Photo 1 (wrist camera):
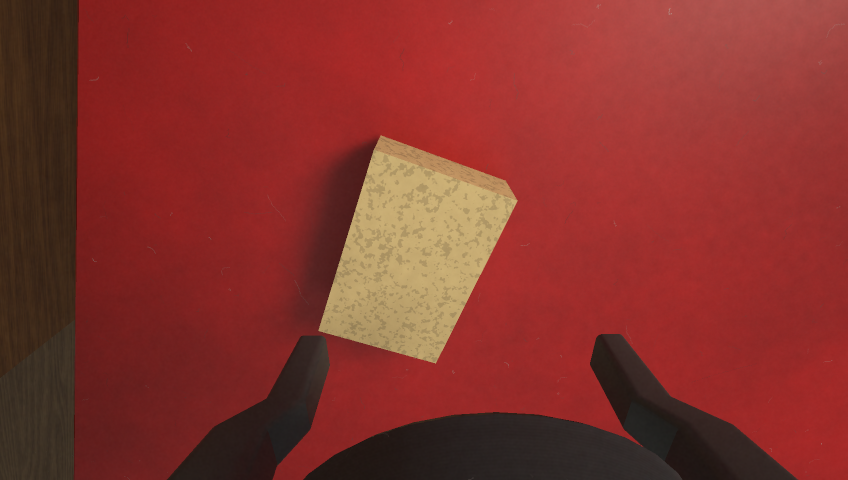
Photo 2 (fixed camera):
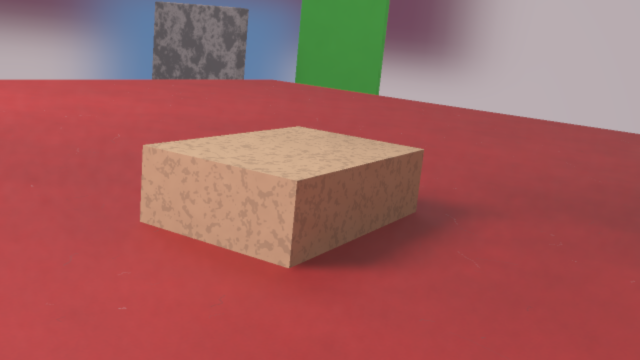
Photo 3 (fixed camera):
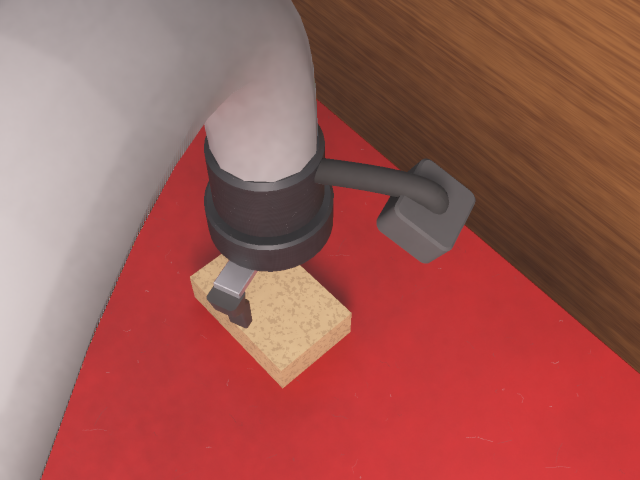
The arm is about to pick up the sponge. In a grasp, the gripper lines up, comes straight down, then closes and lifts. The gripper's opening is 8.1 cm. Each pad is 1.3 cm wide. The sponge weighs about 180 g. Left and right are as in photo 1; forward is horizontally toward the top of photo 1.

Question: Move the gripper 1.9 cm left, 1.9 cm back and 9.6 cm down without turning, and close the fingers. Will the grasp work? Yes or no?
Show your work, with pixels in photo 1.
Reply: Open fingertips: (336, 254) and (484, 253)
Their height above the table: 1.3 cm
Way in: clear.
The fingers overlap it by 1.7 cm from their tips.
Width at the pads: 7.8 cm
Once gripped, the pads press on it about 20° from head-on.
Weight: about 180 g
Center of mass: (410, 257), 0.1 cm horizontally from the middle of where it's gripped
The pads can hold that.
Answer: Yes

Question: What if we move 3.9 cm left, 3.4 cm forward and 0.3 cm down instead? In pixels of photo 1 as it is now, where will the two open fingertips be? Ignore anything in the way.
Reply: (174, 249) and (470, 247)

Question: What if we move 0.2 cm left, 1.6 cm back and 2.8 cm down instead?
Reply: (343, 332) and (552, 331)

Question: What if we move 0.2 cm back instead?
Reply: (328, 357) and (591, 355)

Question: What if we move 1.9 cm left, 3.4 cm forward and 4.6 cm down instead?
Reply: (294, 196) and (511, 194)

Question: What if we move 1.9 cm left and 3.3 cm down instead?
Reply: (296, 291) and (508, 289)

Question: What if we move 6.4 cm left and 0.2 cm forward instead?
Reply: (117, 347) and (382, 346)
